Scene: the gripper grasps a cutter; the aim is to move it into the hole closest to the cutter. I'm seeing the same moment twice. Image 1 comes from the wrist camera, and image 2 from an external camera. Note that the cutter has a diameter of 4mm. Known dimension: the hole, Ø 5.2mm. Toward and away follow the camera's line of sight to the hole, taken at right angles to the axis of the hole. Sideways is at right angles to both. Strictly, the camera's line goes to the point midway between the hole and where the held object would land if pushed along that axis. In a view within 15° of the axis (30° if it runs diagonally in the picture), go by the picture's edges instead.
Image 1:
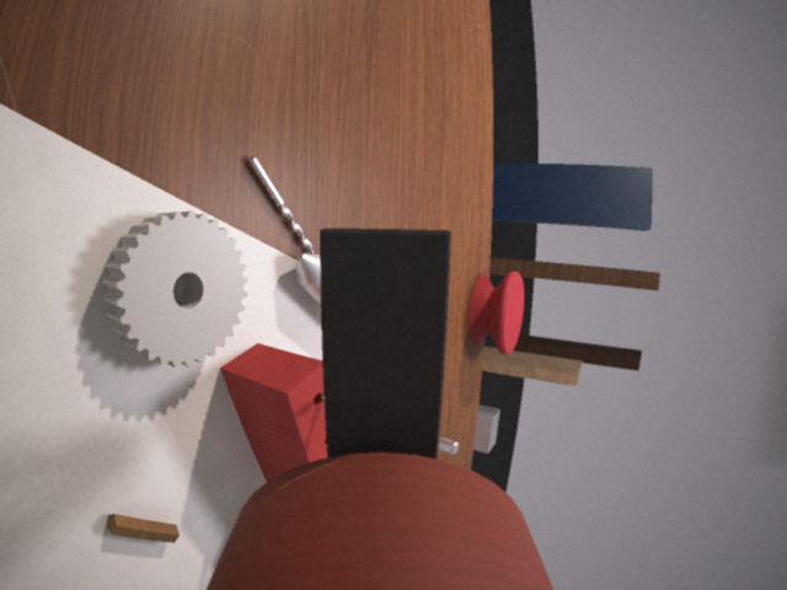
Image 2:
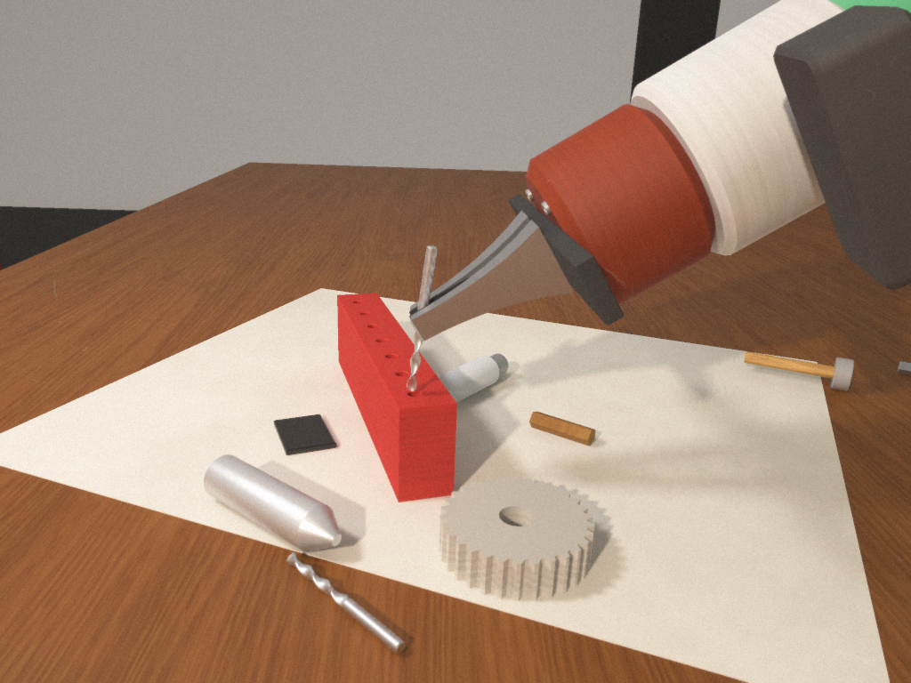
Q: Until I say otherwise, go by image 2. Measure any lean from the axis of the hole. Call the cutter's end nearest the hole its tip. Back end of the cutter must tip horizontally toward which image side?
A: Left
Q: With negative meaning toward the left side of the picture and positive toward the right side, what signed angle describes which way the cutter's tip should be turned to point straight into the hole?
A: +7°
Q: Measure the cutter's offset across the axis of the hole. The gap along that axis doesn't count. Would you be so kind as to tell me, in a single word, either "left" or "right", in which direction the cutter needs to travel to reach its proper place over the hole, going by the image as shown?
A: right
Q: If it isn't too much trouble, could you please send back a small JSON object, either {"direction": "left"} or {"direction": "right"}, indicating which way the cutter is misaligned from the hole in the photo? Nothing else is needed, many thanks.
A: {"direction": "left"}
